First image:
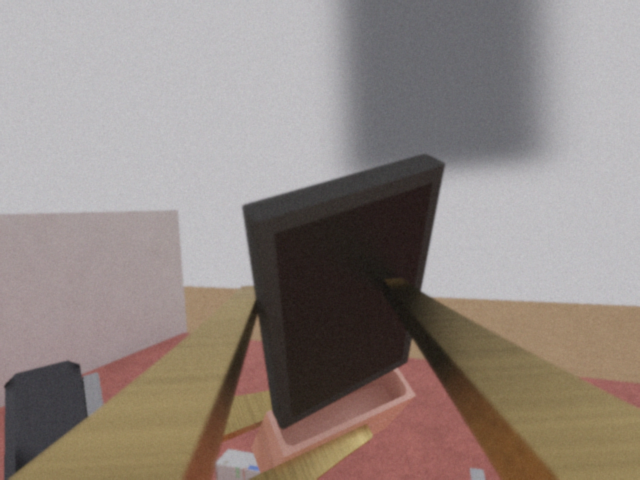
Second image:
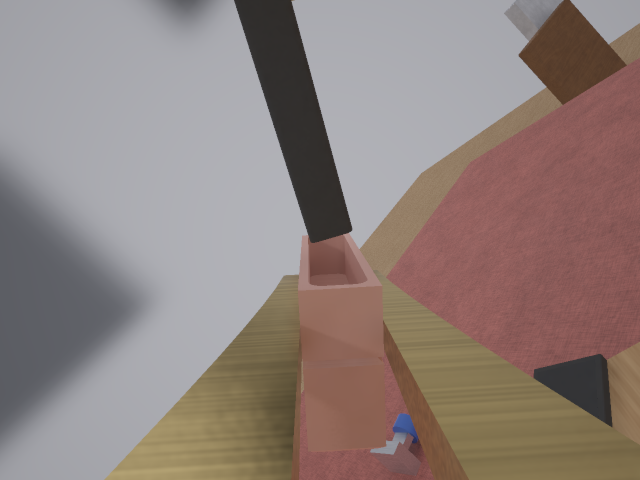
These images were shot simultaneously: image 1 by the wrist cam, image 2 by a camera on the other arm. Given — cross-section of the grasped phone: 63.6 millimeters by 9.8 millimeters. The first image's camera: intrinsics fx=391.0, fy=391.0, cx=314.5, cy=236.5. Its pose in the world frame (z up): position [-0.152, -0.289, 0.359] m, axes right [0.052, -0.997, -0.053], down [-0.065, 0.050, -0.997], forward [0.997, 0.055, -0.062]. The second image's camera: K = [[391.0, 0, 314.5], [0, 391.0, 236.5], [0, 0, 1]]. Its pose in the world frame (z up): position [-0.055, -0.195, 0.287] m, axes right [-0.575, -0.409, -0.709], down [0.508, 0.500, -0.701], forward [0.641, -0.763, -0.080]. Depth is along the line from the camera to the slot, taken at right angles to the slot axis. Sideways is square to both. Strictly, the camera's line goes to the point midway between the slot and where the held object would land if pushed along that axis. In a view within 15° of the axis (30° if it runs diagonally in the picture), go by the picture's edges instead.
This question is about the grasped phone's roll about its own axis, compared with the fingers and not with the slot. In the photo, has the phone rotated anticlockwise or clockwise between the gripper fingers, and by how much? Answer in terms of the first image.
It has rotated 26.4° anticlockwise between the fingers.
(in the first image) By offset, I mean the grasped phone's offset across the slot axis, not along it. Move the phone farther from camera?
Yes
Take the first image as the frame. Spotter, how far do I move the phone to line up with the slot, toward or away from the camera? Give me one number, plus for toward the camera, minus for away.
-4.9 mm
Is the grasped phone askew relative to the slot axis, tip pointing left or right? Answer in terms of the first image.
Right
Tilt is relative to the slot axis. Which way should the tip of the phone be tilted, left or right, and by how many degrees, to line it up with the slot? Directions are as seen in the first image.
Left, 17.1 degrees
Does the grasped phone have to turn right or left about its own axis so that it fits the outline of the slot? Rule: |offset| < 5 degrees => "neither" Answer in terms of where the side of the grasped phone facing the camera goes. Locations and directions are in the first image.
neither
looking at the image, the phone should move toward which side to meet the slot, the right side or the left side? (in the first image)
the right side
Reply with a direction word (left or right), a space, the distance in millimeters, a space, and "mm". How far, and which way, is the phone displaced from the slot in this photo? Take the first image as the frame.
left 5.5 mm
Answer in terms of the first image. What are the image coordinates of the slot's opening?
(346, 403)
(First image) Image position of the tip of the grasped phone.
(343, 384)
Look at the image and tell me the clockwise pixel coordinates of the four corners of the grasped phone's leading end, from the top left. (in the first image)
(271, 410), (395, 346), (409, 361), (281, 430)
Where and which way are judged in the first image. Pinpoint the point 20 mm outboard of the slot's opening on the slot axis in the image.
(361, 382)
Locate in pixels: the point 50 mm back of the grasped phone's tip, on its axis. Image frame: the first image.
(347, 301)
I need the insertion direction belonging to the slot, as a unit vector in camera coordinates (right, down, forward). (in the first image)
[-0.26, 0.72, 0.64]
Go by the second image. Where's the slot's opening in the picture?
(330, 253)
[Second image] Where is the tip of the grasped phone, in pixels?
(320, 198)
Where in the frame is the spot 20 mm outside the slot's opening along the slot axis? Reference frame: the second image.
(327, 190)
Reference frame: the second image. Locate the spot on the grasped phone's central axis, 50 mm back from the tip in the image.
(265, 11)
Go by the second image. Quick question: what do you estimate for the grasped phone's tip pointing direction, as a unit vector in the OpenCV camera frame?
[0.28, 0.89, 0.36]
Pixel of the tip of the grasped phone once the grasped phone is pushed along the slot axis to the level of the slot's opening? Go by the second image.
(323, 258)
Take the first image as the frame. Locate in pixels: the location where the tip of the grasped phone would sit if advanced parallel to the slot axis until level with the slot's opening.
(331, 403)
